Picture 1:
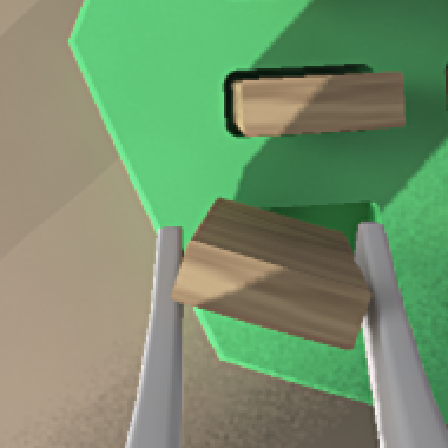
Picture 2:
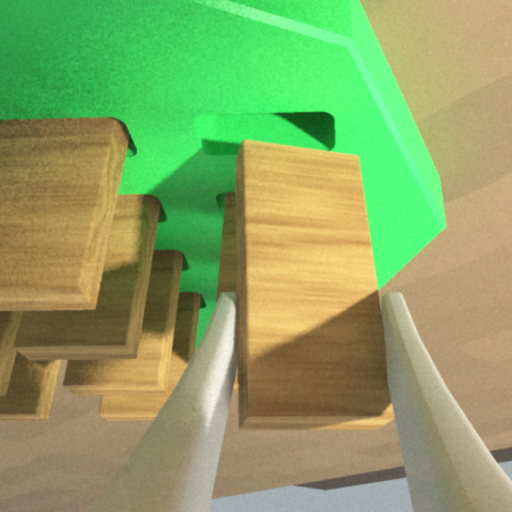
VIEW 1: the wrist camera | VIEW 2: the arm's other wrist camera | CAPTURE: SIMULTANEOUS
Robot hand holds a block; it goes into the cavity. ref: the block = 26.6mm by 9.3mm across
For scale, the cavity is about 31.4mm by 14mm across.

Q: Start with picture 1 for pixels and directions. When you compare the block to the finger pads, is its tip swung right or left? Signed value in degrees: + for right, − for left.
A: 4

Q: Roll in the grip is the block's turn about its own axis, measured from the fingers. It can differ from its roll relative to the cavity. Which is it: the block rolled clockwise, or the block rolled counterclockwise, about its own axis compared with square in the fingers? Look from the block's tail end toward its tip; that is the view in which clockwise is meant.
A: Clockwise

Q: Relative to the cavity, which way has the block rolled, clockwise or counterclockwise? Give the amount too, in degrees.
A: 19 degrees clockwise

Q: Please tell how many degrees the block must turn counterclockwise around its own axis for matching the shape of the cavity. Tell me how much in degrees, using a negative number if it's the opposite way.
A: 19

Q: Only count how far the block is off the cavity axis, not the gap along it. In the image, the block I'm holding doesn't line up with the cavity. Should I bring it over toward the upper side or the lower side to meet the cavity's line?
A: lower

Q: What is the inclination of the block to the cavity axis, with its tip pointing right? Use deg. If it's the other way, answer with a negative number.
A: 4

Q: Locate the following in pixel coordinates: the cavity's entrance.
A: (307, 239)

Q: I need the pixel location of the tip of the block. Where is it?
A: (274, 236)

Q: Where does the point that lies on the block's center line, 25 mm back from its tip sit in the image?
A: (273, 257)

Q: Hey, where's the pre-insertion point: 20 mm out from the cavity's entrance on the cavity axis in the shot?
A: (318, 255)

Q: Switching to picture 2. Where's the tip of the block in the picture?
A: (296, 160)

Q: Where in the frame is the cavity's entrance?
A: (265, 134)

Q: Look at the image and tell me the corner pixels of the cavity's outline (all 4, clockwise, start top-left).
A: (190, 114), (335, 110), (335, 152), (202, 155)

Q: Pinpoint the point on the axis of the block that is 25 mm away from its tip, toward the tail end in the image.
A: (304, 258)

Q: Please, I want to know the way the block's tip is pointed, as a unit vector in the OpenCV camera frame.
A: [-0.07, -0.86, 0.50]

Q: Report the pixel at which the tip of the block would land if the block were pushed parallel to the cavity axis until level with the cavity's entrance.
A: (297, 139)

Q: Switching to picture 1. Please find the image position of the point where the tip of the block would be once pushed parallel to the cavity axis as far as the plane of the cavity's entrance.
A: (272, 232)

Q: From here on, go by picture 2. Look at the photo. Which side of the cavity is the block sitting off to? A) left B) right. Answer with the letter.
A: B

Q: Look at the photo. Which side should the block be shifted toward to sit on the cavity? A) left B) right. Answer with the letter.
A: A
